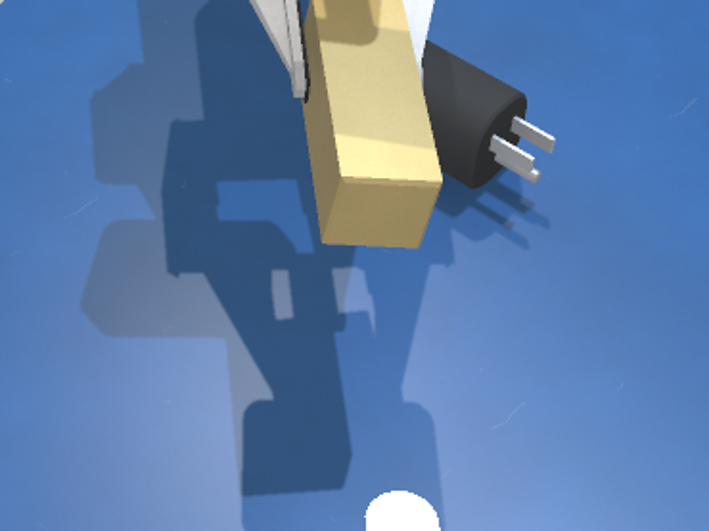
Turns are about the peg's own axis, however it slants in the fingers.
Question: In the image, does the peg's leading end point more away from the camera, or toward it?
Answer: toward

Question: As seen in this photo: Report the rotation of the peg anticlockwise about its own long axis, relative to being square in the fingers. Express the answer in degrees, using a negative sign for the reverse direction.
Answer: -7

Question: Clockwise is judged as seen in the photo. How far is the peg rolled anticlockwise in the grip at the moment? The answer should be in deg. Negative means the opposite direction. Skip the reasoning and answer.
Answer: -7

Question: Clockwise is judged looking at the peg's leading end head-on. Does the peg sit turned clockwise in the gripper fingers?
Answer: yes

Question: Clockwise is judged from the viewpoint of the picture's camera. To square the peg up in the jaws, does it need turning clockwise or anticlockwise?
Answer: anticlockwise
